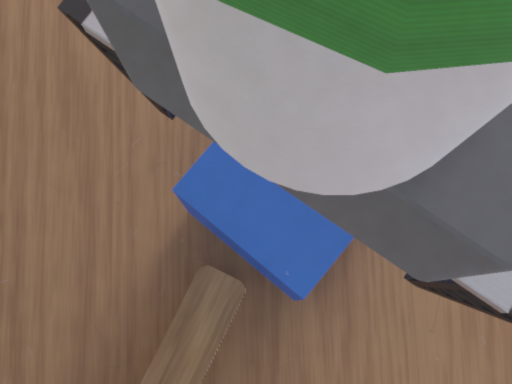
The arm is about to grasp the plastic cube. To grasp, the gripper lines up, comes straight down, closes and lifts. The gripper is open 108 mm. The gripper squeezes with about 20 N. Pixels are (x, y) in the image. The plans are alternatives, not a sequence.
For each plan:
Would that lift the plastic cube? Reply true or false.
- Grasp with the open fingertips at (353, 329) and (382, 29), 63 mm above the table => false
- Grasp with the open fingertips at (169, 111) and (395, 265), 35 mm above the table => true
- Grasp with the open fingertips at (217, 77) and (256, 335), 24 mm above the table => false
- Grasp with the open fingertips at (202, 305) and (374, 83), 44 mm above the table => true
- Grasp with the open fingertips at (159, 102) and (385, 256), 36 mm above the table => true
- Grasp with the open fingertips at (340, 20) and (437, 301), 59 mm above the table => false
